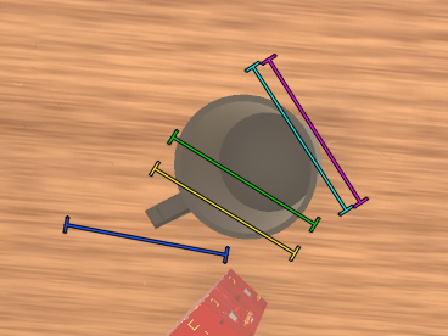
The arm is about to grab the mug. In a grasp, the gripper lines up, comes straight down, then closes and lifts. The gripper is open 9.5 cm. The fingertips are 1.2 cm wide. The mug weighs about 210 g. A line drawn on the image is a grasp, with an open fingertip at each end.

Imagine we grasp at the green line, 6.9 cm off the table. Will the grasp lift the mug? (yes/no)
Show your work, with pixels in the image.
Open fingertips: (173, 137) and (314, 224)
Way in: clear.
The fingers overlap it by 2.2 cm from their tips.
Width at the pads: 7.4 cm
Once gripped, the pads press on it about 10° from head-on.
Weight: about 210 g
Center of mass: (252, 169), 0.6 cm horizontally from the middle of where it's gripped
The pads can hold that.
Answer: yes
